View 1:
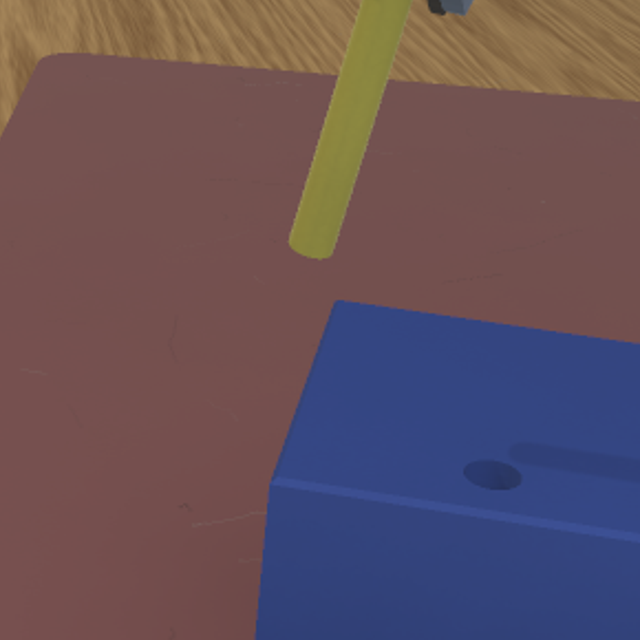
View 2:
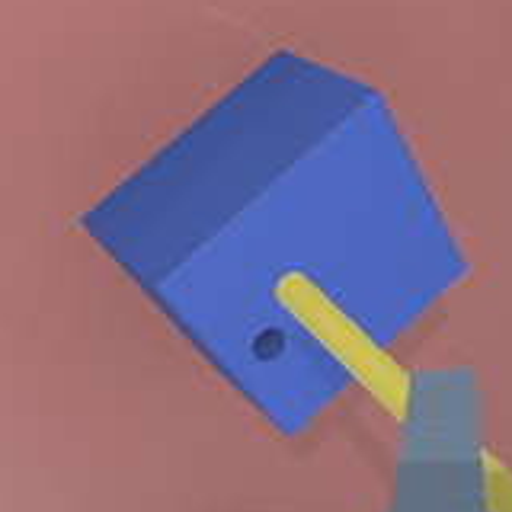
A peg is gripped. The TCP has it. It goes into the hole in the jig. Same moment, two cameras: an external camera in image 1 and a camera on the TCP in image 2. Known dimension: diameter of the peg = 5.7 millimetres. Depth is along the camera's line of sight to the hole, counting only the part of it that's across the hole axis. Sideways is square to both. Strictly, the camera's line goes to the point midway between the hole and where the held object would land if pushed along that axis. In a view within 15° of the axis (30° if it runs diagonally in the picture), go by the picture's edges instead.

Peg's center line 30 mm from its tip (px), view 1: (378, 28)
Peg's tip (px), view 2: (290, 286)
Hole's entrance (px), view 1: (492, 474)
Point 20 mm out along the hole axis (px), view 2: (323, 389)
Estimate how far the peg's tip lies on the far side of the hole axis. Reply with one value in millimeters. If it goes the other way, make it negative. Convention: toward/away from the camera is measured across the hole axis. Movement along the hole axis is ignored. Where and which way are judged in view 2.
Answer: -24.5
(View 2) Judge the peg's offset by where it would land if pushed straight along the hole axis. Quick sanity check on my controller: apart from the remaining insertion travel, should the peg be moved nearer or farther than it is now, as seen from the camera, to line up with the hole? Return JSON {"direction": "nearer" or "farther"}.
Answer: {"direction": "farther"}
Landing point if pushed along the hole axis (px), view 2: (220, 235)
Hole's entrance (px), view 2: (269, 344)
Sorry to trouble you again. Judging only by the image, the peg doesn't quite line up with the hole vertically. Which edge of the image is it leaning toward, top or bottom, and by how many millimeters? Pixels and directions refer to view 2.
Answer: Top, 10.6 mm
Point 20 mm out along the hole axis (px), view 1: (513, 329)
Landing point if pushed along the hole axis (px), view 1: (293, 422)
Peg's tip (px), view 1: (310, 246)
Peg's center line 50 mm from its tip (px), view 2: (489, 481)
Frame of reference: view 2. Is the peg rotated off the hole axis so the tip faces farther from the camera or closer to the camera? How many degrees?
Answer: Closer, 10°
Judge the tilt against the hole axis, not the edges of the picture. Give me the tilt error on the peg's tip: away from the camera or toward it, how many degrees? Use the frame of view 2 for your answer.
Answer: Toward the camera, 10°
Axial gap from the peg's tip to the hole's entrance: 24.5 mm
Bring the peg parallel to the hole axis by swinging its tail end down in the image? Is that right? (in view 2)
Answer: No
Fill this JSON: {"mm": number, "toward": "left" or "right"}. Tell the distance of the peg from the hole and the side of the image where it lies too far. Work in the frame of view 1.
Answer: {"mm": 25.8, "toward": "left"}
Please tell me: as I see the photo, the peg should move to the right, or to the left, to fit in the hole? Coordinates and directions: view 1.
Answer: To the right
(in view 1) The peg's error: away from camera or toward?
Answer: Away from the camera.
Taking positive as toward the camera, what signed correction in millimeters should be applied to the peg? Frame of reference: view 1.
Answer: +7.0 mm
